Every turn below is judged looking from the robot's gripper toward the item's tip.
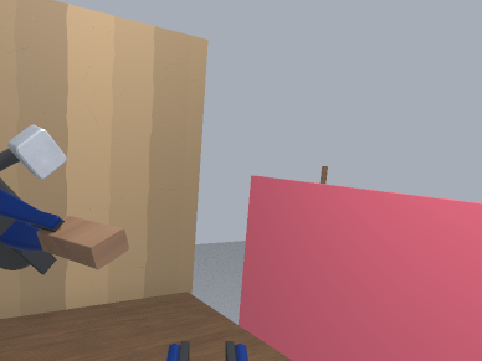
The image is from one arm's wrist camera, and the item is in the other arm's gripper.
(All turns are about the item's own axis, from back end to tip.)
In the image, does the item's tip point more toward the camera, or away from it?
Toward
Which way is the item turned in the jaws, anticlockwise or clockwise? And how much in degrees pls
23.2° anticlockwise
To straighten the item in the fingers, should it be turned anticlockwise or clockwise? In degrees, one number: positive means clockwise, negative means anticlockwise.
23.2
